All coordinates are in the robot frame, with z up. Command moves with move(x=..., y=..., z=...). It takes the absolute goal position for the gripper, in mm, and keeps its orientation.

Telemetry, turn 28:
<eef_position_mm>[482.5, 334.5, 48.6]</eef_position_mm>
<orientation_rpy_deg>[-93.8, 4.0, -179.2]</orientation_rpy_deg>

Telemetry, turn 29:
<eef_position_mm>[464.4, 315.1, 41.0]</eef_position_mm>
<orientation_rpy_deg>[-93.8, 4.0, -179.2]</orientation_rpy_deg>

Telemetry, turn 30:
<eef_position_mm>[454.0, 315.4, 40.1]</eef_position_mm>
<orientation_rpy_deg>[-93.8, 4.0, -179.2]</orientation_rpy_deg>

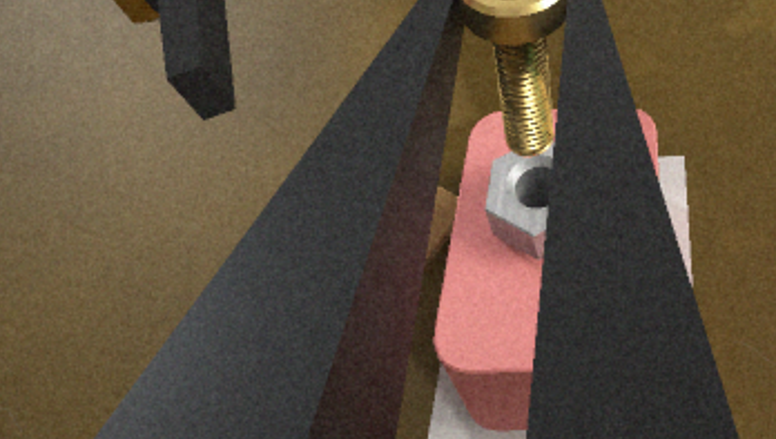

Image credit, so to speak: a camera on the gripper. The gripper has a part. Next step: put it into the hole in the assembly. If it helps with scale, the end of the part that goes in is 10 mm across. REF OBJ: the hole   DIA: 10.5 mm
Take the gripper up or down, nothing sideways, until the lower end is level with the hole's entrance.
move(x=454.0, y=315.4, z=23.2)
